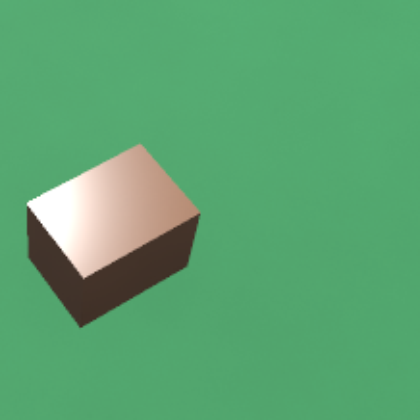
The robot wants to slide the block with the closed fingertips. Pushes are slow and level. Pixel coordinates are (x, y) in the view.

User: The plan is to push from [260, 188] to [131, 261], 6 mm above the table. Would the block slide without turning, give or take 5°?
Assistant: No
